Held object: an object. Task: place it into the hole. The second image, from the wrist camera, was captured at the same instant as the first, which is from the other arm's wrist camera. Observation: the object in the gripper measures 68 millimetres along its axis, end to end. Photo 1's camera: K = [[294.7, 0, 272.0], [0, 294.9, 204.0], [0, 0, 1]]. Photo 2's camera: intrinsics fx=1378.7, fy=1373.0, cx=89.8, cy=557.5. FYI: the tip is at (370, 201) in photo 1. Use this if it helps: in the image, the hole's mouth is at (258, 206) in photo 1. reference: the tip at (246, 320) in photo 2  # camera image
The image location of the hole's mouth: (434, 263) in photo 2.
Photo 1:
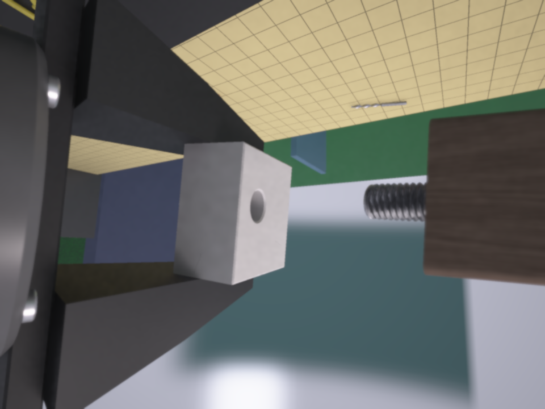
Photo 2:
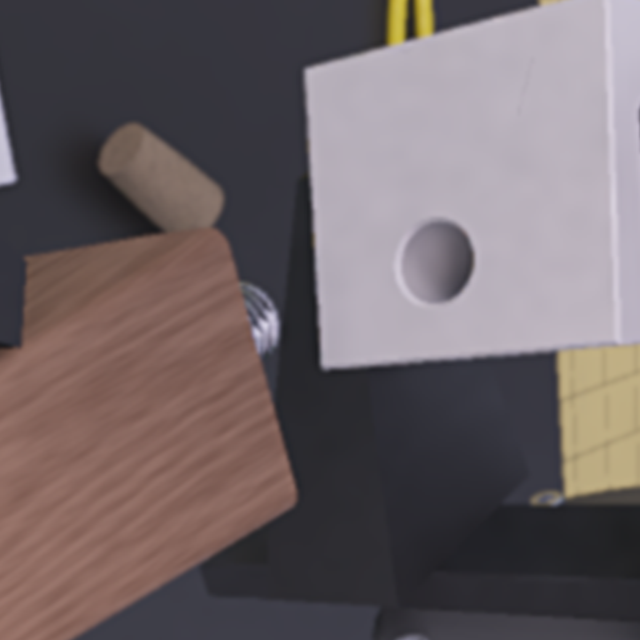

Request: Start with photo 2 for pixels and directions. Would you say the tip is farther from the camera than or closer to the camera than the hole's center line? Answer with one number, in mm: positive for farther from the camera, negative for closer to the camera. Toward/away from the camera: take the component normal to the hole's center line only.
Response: 1.8
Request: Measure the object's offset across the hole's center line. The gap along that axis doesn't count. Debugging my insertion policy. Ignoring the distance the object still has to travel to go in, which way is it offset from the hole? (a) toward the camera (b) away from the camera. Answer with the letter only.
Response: b
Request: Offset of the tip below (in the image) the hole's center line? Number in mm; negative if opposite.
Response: 5.9
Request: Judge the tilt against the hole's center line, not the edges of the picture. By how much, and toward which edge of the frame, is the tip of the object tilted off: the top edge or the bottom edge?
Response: 20° toward the top edge
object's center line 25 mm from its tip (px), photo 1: (515, 202)
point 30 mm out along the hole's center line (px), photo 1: (369, 213)
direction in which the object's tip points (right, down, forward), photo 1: [-0.72, -0.01, 0.69]
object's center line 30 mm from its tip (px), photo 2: (38, 449)
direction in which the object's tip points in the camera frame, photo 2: [0.64, -0.46, 0.61]
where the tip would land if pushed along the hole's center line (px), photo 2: (416, 317)
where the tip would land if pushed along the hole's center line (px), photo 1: (249, 195)
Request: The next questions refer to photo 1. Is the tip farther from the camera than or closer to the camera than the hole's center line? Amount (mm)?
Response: closer, 5.5 mm
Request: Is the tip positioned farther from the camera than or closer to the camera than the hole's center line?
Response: closer
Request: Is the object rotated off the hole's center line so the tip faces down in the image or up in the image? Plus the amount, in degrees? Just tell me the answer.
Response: down, 2°
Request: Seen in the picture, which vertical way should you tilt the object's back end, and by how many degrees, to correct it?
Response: Down, 2°
